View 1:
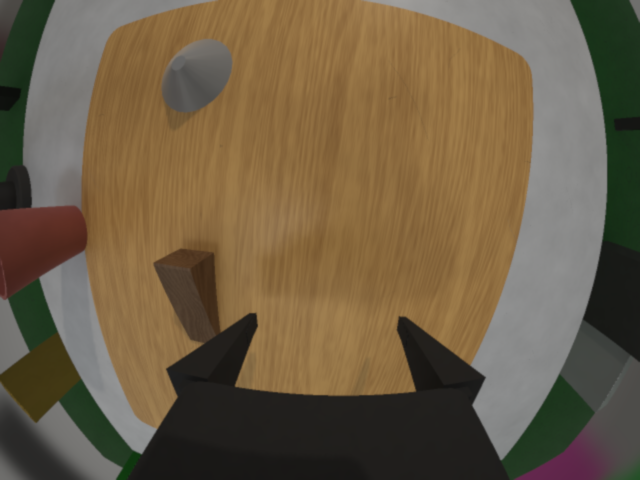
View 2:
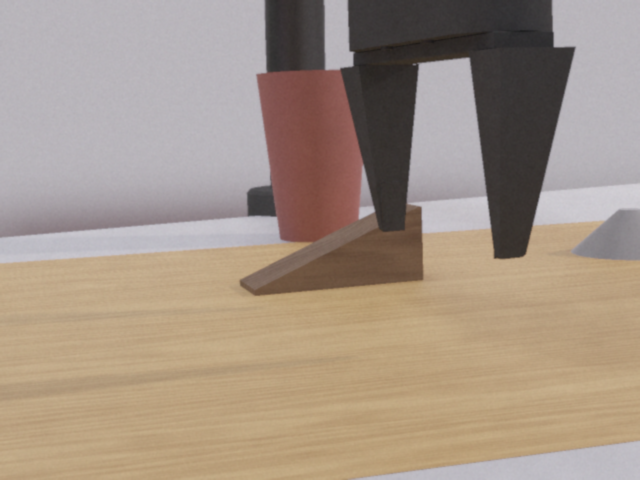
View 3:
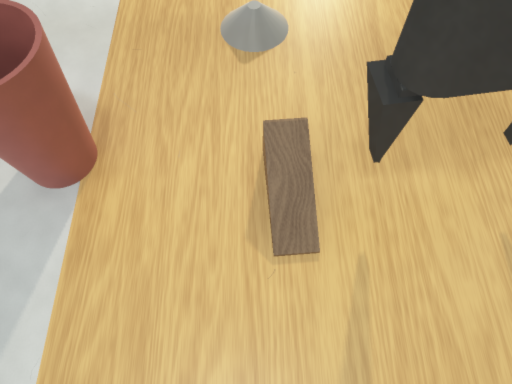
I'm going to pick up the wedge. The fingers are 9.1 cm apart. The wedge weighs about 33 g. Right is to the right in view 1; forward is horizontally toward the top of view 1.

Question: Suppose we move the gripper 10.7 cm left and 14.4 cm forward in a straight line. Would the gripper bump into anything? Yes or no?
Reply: No
